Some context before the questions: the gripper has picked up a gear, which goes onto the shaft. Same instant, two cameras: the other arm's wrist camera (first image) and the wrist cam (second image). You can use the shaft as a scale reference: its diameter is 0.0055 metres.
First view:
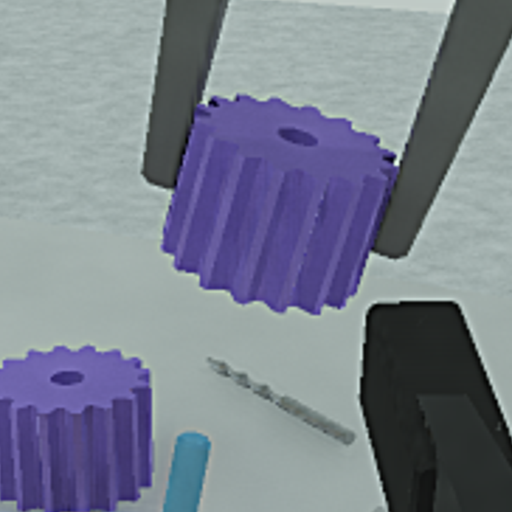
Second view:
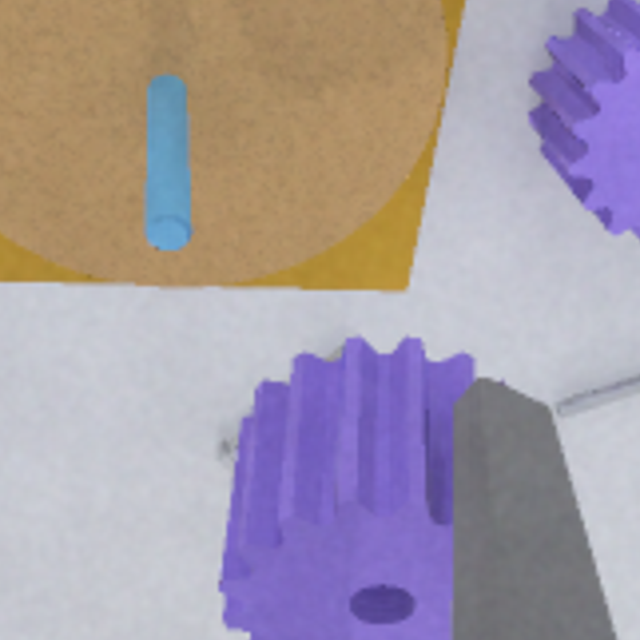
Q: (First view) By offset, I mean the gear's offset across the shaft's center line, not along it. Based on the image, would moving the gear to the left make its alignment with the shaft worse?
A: No
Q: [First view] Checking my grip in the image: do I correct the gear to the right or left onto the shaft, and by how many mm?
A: Left, 4.5 mm
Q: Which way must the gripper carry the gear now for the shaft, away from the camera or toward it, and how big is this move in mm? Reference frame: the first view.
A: Toward the camera, 28.3 mm.
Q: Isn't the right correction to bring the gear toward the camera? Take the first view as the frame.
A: Yes
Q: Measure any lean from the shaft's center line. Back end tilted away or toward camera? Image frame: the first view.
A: toward
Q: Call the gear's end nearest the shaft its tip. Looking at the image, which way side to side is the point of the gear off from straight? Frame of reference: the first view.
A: Left
